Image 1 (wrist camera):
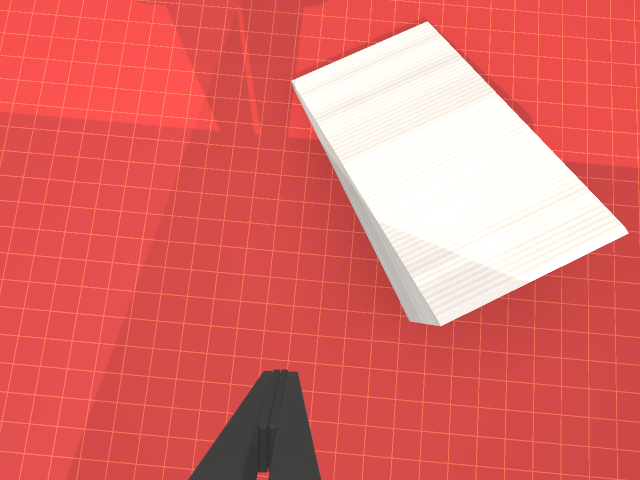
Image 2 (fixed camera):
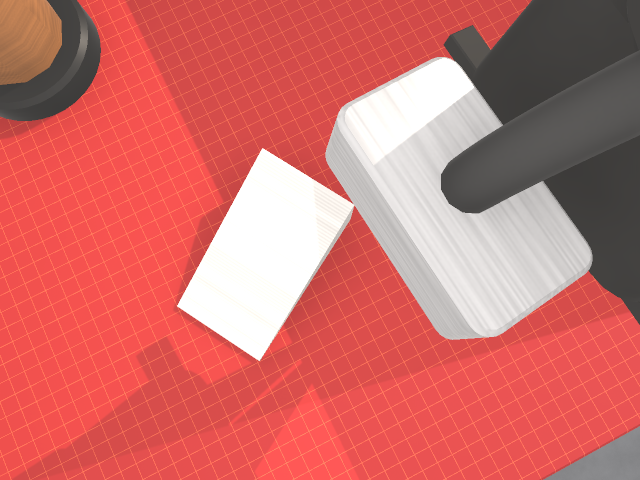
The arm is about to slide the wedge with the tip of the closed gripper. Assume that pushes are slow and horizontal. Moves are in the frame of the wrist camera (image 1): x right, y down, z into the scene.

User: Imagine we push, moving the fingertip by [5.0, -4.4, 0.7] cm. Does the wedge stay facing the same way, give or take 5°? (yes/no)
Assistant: no

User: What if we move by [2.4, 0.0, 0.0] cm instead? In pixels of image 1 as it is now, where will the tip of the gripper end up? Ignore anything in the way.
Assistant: [367, 386]

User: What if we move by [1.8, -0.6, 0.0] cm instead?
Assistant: [346, 364]
